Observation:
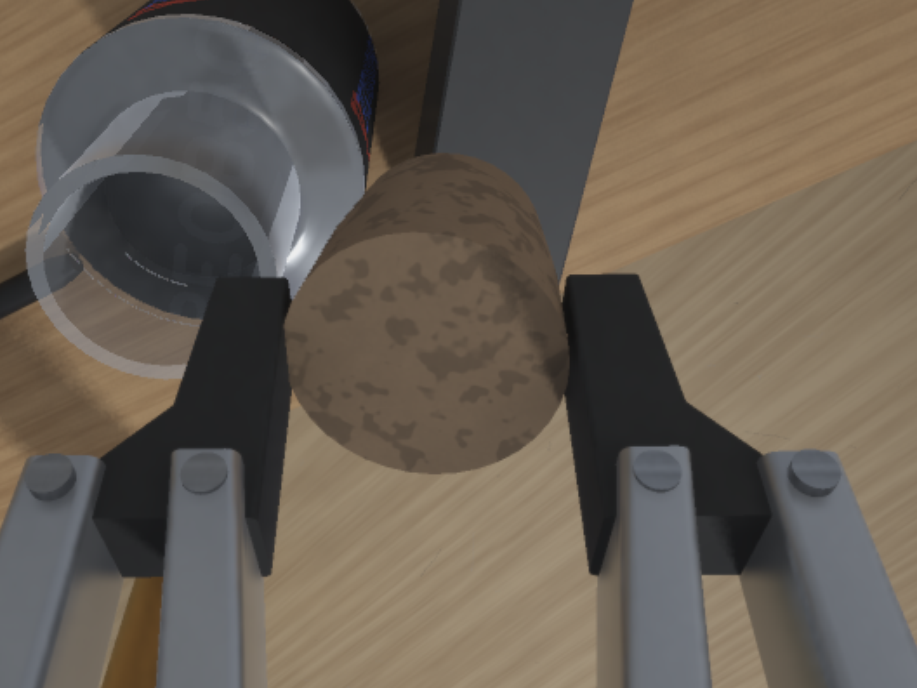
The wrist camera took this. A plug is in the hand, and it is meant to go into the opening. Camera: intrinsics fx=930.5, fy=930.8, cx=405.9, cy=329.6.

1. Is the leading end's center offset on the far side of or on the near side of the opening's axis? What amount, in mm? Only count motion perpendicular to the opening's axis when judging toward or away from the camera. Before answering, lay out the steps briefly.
Leading end at (446, 243), opening at (152, 274)
Gap along the axis ≈ 1.8 mm
Pushed straight in, it lands at (446, 238)
Its miss has a component of 110.5 px to the near side
Scale that way ≈ 6.02 px/mm
Offset = 110.5 / 6.02 = 18.4 mm
Answer: near side, 18.4 mm
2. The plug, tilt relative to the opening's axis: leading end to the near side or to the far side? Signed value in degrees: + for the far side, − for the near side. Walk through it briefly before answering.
Leading end at (446, 243)
30 mm back along its center line: (424, 355)
If it were straight, that would be at (453, 349)
The difference has a component of 14.2 px to the far side
At about 7.39 px/mm, that's 14.2 / 7.39 = 1.9 mm
Its back end leans asin(1.9 / 30) = 4° that way, so its leading end points to the near side
Answer: -4
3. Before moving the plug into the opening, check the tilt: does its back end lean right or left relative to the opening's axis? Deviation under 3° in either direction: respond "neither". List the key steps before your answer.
Leading end at (446, 243)
30 mm back along its center line: (424, 355)
If it were straight, that would be at (453, 349)
The difference has a component of 24.6 px left
At about 8.35 px/mm, that's 24.6 / 8.35 = 2.9 mm
Its back end leans asin(2.9 / 30) = 6° that way, so its leading end points right
Answer: left
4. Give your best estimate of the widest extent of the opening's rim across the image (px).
222 px
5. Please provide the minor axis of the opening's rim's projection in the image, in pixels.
185 px
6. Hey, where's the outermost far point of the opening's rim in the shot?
(137, 361)
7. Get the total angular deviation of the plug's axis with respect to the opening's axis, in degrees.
7°
